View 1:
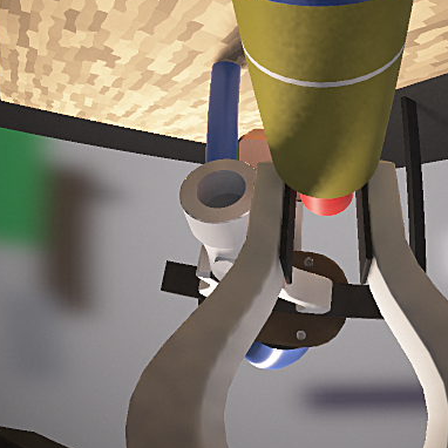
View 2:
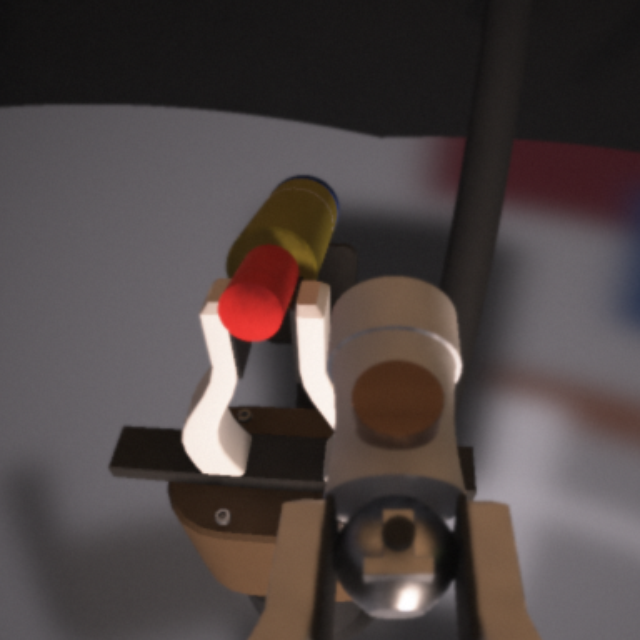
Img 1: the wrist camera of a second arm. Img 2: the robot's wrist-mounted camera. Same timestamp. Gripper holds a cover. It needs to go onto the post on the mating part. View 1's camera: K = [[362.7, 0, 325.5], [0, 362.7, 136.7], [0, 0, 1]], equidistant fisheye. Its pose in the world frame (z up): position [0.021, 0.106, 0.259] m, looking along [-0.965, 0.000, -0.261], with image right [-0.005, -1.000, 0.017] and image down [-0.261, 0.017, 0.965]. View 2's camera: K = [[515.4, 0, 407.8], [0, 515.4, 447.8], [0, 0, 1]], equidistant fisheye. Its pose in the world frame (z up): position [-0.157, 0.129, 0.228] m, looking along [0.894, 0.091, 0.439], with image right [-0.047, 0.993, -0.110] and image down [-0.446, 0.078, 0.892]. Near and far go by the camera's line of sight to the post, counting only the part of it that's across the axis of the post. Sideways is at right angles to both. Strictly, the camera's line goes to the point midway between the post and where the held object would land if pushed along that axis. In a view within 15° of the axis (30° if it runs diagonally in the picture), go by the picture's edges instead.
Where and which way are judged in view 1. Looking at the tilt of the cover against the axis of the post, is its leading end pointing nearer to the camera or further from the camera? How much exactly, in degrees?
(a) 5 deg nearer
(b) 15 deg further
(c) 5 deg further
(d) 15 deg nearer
b
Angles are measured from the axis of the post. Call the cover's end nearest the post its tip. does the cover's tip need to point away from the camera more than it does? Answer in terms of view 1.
no
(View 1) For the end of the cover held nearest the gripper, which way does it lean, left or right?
left
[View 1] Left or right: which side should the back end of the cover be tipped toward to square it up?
Right
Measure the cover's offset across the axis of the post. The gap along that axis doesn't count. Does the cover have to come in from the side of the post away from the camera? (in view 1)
Yes
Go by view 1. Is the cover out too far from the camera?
Yes
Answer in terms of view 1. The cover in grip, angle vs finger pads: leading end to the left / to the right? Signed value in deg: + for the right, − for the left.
1
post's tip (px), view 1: [326, 190]
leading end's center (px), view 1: [220, 188]
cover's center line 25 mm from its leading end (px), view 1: [235, 243]
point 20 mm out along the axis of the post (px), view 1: [327, 219]
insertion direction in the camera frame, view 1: [-0.01, -0.54, -0.84]
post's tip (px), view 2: [249, 312]
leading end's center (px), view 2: [393, 321]
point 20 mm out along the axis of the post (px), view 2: [220, 376]
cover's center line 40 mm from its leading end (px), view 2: [395, 542]
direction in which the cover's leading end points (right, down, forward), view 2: [-0.02, -0.88, 0.48]
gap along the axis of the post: 3.3 mm
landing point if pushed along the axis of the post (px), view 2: [393, 312]
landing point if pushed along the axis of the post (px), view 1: [217, 182]
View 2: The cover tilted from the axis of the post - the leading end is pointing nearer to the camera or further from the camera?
nearer
